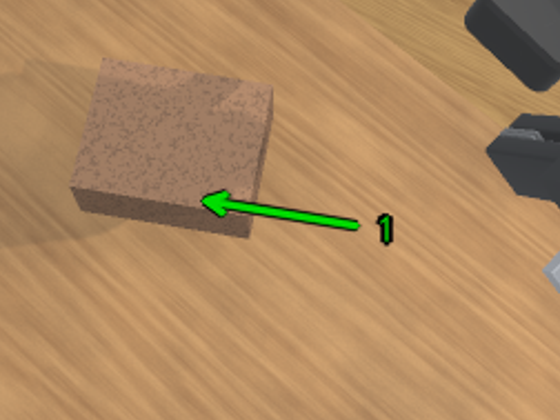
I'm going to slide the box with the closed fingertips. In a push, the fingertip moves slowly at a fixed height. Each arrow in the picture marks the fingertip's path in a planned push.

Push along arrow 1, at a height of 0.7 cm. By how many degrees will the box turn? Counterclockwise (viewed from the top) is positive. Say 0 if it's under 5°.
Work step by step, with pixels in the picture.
The push goes from (355, 225) to (206, 200).
In the picture, it goes mostly left.
The center of mass is at (176, 148). Projected to the push's height, it's at (178, 156).
The push's line passes below the center of mass.
Pushing left, below the center of mass, turns it clockwise.
Answer: -23
